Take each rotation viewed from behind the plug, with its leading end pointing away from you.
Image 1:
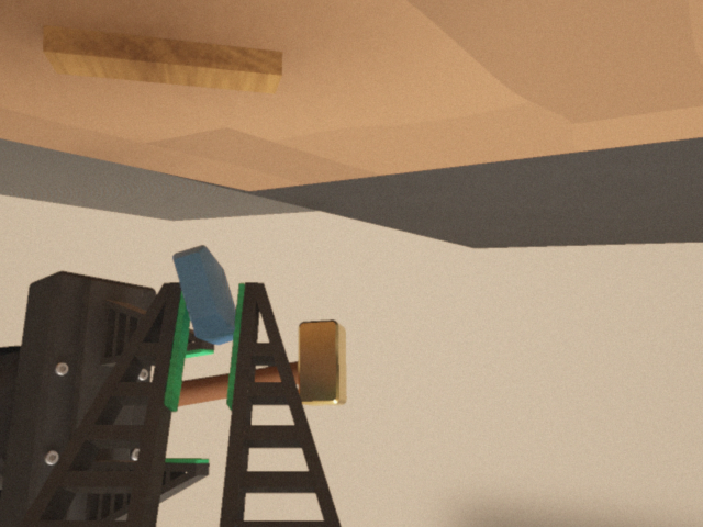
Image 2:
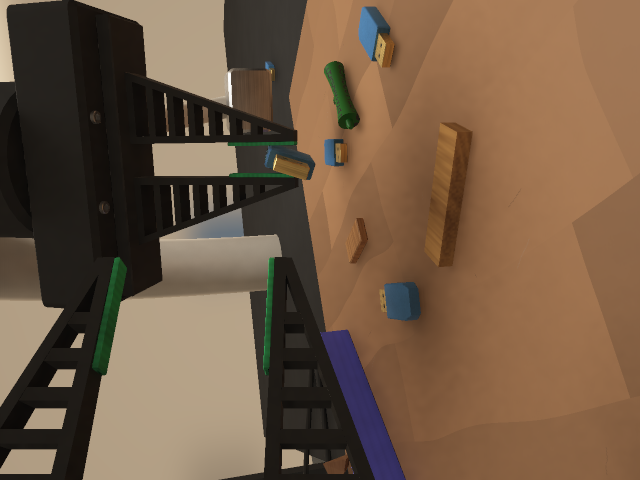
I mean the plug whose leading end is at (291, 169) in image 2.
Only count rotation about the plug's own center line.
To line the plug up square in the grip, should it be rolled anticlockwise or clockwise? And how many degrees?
clockwise, 18.8°
